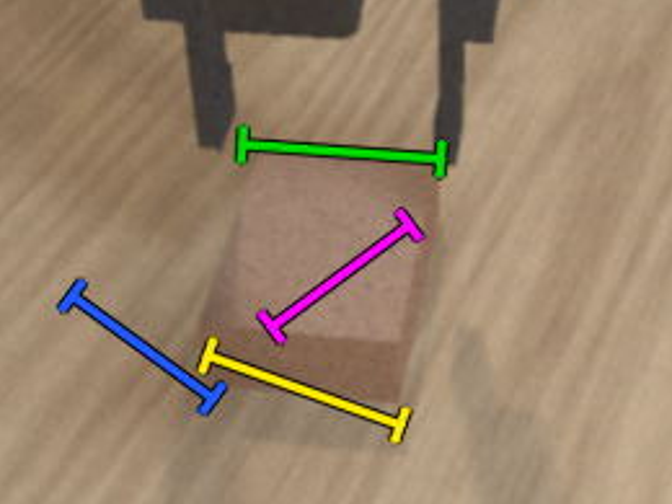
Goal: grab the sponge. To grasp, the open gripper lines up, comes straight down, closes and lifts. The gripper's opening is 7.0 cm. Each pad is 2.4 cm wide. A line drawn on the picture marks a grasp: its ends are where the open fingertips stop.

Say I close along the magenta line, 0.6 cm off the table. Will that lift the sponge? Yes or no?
No
